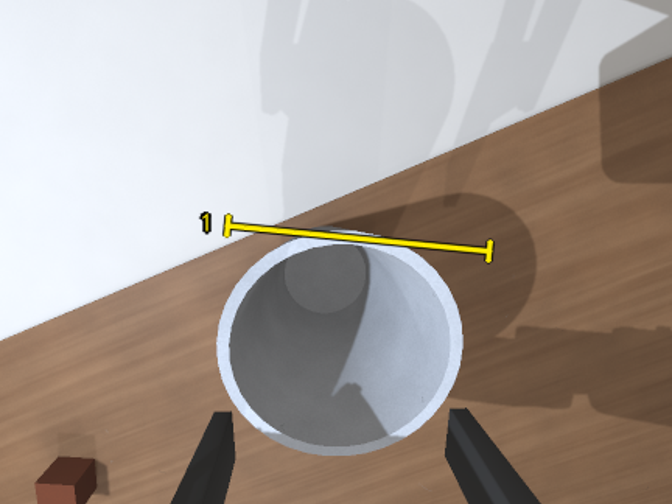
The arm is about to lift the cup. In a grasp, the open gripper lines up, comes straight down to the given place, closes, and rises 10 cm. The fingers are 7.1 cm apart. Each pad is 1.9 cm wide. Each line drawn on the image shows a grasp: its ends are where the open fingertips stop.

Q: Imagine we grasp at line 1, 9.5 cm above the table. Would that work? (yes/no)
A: no
